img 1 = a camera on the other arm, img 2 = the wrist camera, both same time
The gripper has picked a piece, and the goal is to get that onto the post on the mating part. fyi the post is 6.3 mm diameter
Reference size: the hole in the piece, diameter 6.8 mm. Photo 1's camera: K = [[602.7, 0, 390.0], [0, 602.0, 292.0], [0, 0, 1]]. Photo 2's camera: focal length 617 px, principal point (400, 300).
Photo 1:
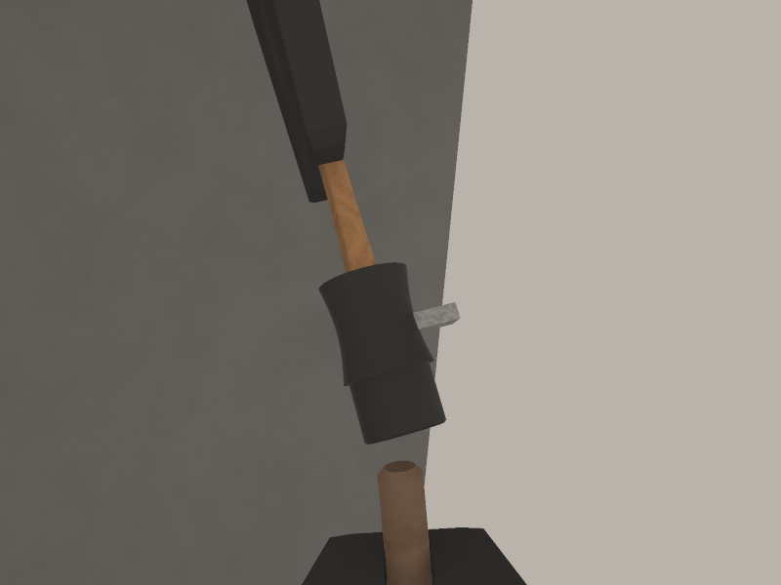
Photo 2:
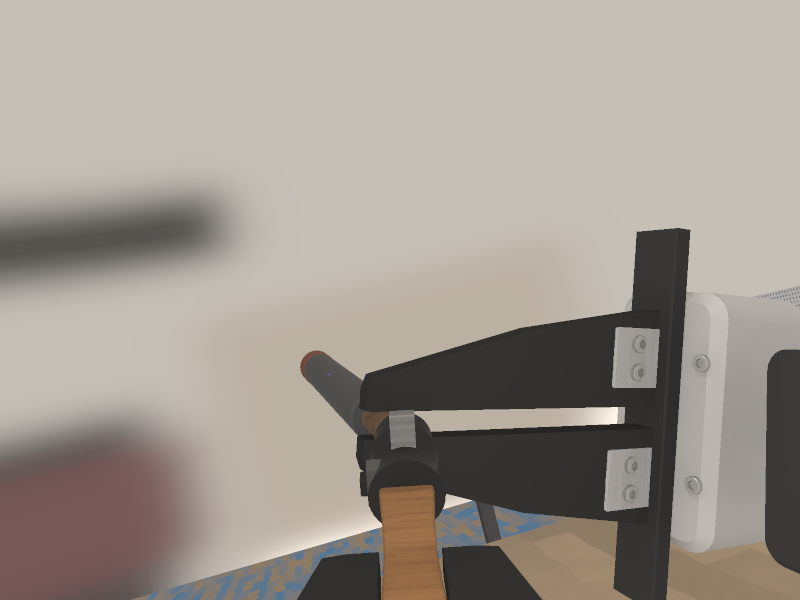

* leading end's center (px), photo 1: (405, 433)
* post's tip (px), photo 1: (399, 466)
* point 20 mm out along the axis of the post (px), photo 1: (386, 323)
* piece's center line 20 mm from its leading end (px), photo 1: (367, 296)
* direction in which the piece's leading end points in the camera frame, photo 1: [0.27, 0.94, -0.19]
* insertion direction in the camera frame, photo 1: [0.09, 0.99, 0.07]
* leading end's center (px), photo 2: (403, 438)
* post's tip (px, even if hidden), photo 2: (397, 438)
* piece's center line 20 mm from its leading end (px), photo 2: (406, 488)
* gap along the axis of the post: 4 mm
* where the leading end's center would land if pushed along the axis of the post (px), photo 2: (396, 432)
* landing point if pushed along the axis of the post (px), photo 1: (408, 464)
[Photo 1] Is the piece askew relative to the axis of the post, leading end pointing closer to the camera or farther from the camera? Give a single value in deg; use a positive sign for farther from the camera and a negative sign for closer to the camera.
-15.4
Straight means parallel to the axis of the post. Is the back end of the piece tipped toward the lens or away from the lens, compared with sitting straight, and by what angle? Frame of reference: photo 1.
Away from the lens, 15.4°
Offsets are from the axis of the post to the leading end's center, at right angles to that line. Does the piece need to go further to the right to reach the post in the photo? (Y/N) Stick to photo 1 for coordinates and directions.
N
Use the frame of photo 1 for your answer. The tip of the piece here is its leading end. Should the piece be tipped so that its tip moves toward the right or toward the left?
Its tip should move toward the left.
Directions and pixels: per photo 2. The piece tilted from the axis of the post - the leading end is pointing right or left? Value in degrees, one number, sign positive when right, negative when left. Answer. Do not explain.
15.8
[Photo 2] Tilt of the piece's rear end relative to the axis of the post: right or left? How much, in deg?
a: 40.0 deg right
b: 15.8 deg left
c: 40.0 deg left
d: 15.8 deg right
b
